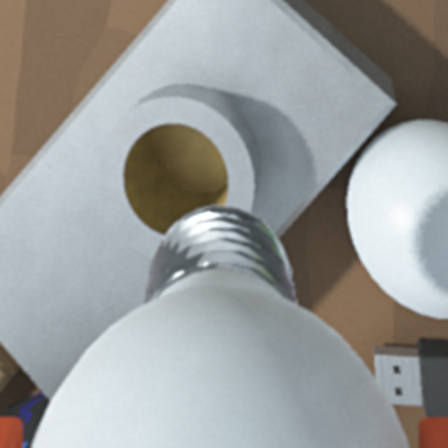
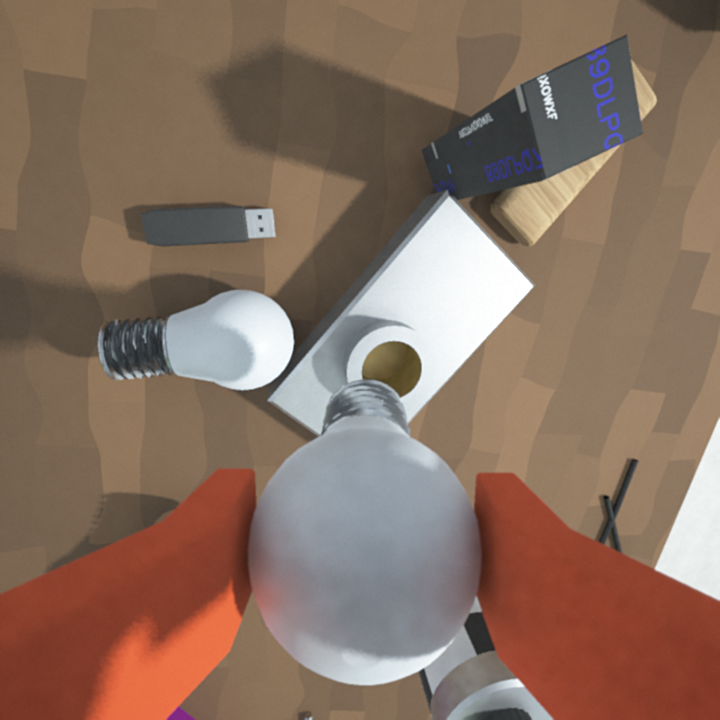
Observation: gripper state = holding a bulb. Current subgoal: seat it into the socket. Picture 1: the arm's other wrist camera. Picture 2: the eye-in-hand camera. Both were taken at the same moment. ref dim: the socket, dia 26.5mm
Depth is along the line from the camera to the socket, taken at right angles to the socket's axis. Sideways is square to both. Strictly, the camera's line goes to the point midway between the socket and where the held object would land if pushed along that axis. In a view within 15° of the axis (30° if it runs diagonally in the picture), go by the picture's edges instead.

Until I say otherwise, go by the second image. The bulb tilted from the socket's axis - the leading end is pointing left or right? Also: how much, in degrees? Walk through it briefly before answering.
Leading end at x=365, y=414
50 mm back along its center line: x=364, y=526
If it were straight, that would be at x=409, y=517
The difference has a component of 42.7 px left
At about 4.93 px/mm, that's 42.7 / 4.93 = 8.7 mm
Its back end leans asin(8.7 / 50) = 10° that way, so its leading end points right
Final answer: 10 degrees right

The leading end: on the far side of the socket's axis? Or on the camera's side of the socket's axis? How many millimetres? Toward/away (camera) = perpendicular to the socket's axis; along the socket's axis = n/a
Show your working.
The second image: leading end at x=365, y=414, socket at x=392, y=370
The first image: leading end at x=220, y=277, socket at x=175, y=179
Let g be the gap along the axis, d the offset away from the second image's camera, and s the offset to the right in the second image
s ≈ -16.5 mm
In the second image it looks 6.1 mm out along the axis: 0.39 g + 0.91 d + 0.11 s = 6.1
In the first image it looks 8.2 mm out along the axis: 0.42 g - 0.42 d + 0.8 s = 8.2
Solving: g = 41.8 mm, d = -9.2 mm
Final answer: 9.2 mm to the camera's side
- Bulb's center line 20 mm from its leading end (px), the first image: x=220, y=342
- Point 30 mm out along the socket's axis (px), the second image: x=412, y=397
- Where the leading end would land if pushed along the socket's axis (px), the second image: x=348, y=373
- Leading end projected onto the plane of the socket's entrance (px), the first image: x=252, y=185

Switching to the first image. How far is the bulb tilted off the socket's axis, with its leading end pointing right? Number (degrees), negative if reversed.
-8

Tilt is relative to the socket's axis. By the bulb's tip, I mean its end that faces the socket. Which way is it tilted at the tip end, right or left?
left
